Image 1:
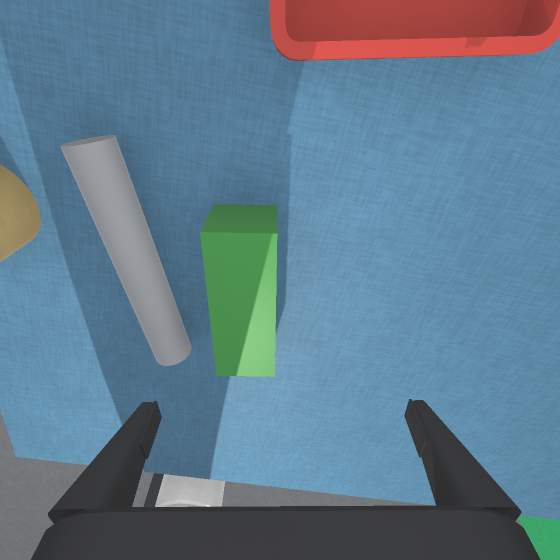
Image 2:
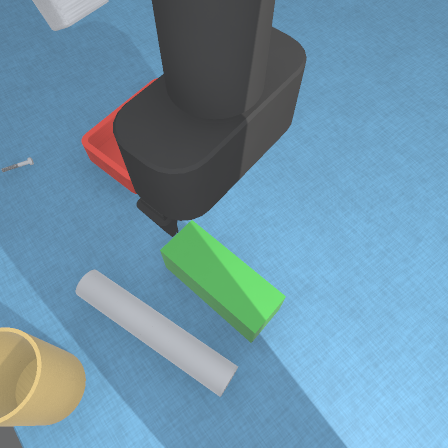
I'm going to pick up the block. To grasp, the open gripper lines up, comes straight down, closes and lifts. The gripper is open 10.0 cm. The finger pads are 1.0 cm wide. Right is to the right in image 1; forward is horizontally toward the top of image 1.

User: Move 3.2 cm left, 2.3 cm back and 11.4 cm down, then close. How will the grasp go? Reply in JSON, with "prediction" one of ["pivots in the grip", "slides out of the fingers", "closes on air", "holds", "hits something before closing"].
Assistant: {"prediction": "holds"}

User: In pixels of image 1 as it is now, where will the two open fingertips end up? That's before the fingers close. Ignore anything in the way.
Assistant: [168, 295] and [305, 294]

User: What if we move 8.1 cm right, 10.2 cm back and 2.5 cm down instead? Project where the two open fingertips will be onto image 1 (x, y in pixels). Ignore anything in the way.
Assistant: [330, 479] and [489, 478]

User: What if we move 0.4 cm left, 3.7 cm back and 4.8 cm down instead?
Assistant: [188, 380] and [360, 378]

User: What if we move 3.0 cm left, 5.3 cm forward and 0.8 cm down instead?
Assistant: [51, 289] and [342, 287]

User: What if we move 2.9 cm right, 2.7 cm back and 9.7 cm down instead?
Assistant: [251, 314] and [395, 313]

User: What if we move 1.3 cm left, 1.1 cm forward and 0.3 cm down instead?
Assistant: [124, 383] and [376, 381]

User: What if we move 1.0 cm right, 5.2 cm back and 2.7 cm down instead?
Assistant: [209, 427] and [389, 426]
